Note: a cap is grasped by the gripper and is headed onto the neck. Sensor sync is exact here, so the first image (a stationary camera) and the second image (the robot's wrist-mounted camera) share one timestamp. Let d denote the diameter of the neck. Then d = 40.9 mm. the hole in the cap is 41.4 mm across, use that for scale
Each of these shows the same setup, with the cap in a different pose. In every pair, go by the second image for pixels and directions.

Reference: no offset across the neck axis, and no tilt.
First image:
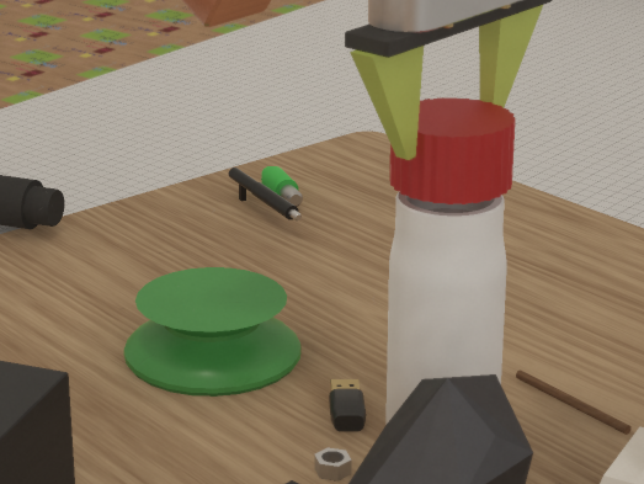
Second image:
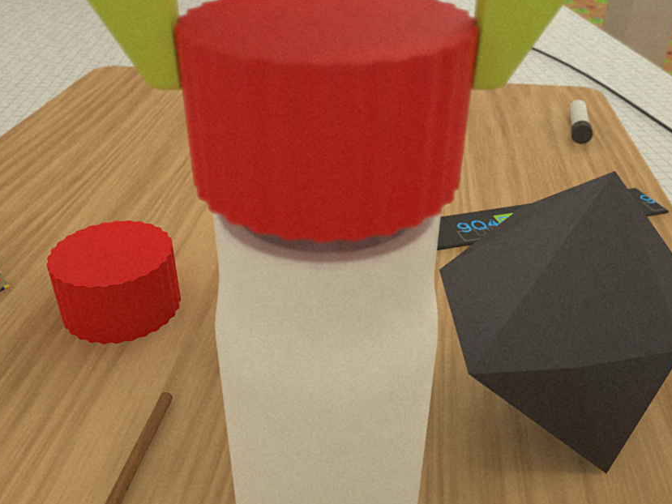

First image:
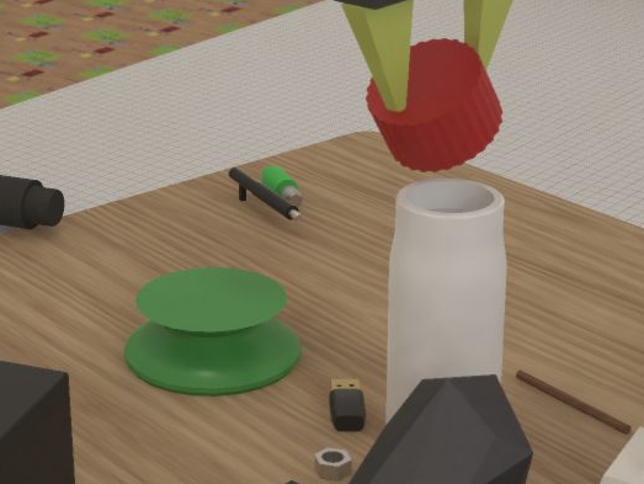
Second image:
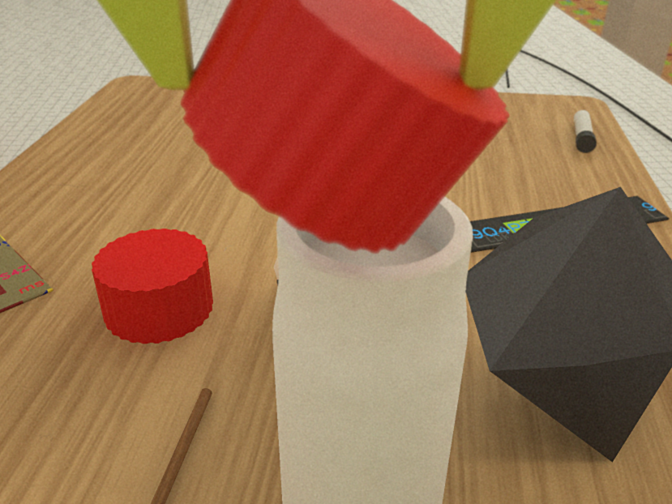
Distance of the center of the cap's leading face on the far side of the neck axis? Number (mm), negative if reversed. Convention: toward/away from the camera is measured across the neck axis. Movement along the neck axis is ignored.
-14.1

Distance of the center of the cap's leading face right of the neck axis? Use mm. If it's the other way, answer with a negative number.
-13.5

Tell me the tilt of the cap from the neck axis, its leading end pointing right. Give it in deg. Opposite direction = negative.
-32

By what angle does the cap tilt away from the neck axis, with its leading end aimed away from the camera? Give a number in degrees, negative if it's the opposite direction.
1

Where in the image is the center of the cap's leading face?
[304, 157]

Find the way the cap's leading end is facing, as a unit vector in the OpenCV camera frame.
[-0.53, 0.69, 0.49]
